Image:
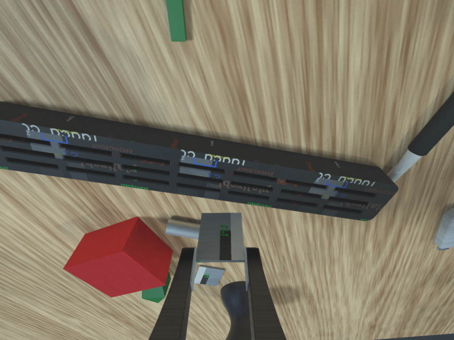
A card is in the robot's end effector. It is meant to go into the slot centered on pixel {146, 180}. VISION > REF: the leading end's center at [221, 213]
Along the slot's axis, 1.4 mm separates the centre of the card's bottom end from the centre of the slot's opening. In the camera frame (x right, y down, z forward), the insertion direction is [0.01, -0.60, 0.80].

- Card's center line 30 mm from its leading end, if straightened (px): [219, 259]
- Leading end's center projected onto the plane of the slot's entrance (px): [221, 212]
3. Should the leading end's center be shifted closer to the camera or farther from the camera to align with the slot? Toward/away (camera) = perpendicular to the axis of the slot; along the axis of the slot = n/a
Closer
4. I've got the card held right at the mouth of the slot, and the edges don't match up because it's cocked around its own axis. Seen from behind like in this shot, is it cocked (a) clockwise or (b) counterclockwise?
b
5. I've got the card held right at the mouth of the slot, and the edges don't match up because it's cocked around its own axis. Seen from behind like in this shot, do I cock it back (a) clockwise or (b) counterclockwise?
a
